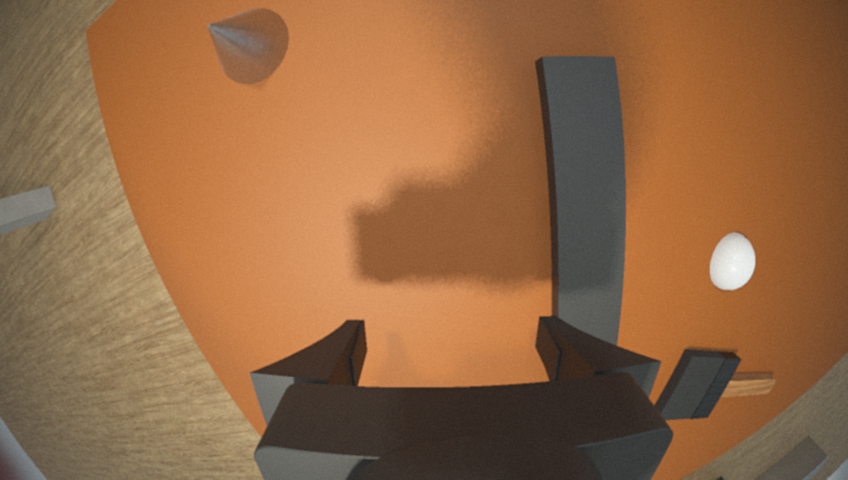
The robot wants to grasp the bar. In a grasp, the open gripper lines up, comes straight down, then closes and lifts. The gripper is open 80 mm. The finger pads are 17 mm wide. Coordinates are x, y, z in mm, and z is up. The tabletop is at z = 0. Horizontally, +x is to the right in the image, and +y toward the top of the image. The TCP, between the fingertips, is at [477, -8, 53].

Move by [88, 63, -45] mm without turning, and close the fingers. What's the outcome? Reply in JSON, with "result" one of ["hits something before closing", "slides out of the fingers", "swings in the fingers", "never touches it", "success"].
{"result": "success"}
